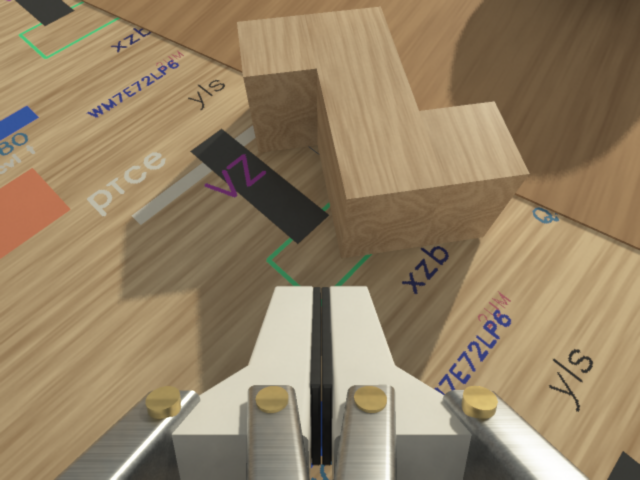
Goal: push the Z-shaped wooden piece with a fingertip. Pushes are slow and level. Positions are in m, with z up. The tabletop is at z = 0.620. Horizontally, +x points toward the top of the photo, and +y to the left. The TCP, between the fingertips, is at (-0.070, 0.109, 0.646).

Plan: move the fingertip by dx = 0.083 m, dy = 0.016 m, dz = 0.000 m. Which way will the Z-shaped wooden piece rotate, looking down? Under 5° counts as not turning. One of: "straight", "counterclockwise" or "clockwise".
clockwise

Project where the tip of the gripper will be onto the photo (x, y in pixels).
(269, 68)

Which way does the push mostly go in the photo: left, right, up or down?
up

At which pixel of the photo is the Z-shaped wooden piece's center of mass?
(361, 130)

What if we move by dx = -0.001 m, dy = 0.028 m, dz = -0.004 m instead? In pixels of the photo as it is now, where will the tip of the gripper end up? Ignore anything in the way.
(201, 330)
